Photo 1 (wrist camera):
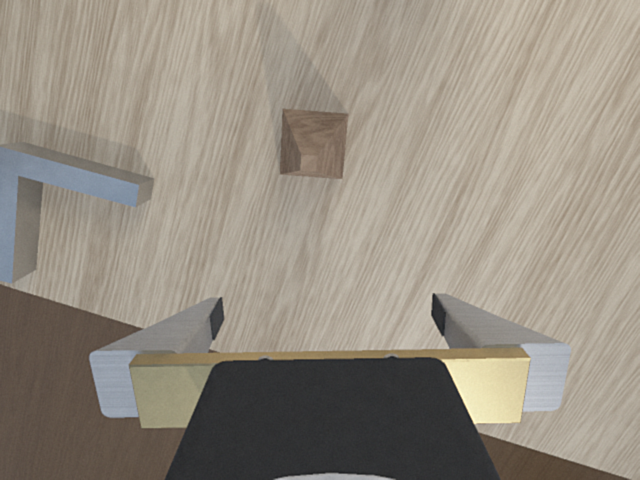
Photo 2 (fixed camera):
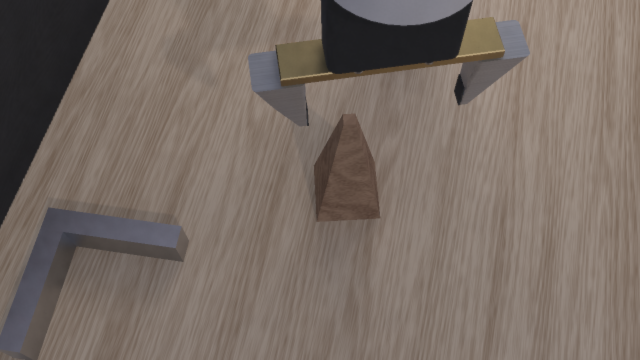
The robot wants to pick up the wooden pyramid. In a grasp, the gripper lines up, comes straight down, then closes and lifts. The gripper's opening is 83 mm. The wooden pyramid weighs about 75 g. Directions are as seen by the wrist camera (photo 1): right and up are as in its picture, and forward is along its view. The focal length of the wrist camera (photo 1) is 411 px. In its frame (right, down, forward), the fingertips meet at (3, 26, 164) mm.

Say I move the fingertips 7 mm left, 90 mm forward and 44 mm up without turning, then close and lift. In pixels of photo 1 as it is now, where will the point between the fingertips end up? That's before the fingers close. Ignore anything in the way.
(313, 211)

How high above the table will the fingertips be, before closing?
95 mm

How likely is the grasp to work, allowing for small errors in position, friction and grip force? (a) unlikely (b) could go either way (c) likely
a

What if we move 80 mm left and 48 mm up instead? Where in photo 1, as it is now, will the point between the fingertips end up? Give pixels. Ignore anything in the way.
(126, 186)

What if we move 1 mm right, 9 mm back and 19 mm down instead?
(329, 360)

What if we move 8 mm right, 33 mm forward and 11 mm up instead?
(343, 272)
